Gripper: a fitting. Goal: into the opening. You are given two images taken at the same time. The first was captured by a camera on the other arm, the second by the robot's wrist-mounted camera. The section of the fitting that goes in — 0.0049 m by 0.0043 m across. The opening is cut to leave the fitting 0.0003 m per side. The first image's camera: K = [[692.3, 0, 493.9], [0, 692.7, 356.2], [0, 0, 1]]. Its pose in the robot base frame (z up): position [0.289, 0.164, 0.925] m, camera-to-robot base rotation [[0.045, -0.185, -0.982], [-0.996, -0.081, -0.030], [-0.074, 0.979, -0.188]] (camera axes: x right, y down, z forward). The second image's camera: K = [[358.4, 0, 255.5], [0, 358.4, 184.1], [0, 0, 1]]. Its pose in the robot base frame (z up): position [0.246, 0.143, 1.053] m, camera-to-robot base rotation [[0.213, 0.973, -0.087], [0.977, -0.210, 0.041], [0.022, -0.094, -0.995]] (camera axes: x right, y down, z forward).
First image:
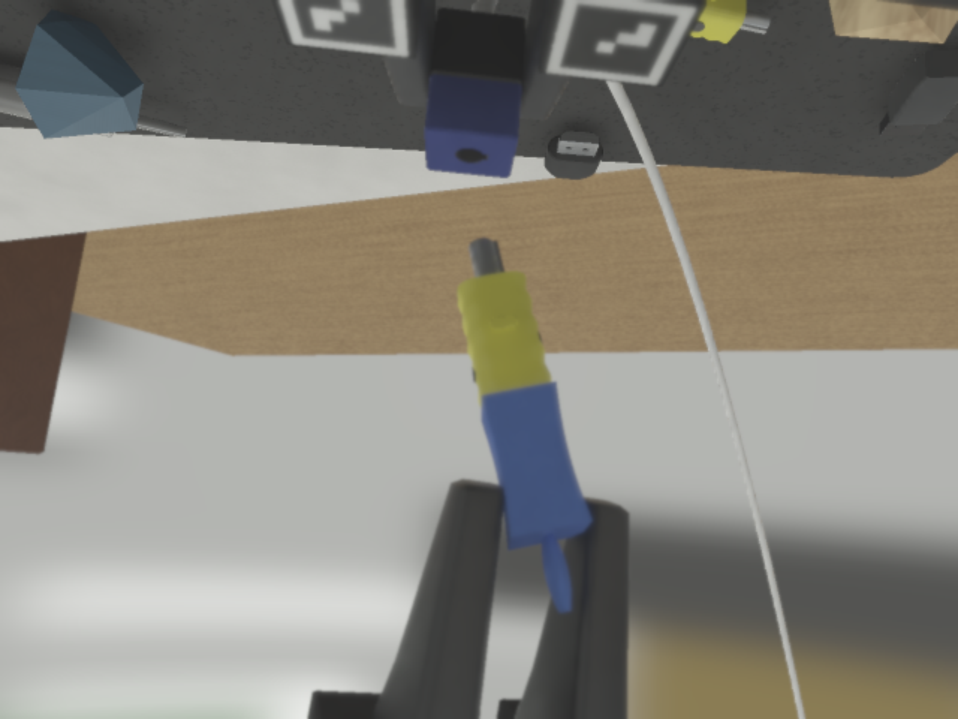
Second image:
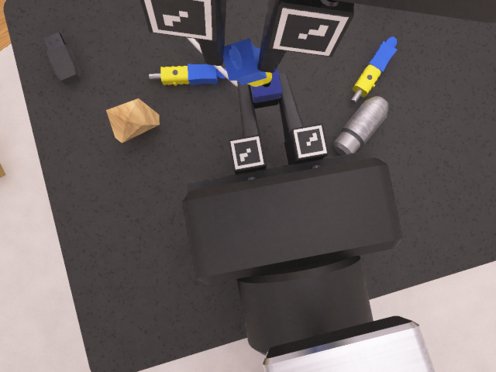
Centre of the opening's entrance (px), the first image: (469, 155)
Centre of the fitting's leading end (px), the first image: (480, 244)
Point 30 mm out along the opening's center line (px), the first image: (455, 321)
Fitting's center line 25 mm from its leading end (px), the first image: (512, 381)
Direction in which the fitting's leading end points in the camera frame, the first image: [-0.20, -0.90, 0.39]
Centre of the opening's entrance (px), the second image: (266, 82)
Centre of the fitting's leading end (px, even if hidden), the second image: (262, 74)
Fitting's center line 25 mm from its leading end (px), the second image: (252, 68)
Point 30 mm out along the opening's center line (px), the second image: (270, 60)
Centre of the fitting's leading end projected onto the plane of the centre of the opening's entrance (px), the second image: (260, 85)
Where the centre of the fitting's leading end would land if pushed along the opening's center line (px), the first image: (488, 154)

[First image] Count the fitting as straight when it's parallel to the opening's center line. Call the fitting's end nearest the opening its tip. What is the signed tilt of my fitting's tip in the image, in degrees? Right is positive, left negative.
-15°

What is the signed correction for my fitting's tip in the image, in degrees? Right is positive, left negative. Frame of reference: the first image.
15°

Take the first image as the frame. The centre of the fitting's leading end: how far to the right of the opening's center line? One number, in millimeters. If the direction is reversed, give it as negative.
3

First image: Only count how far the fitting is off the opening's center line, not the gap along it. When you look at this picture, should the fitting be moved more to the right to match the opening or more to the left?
left

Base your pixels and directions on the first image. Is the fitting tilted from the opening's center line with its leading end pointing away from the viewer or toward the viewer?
Away

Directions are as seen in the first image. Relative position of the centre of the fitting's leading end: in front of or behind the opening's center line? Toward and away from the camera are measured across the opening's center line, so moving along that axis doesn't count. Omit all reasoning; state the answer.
In front

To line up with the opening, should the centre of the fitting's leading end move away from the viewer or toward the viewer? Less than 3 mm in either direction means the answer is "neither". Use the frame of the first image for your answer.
neither
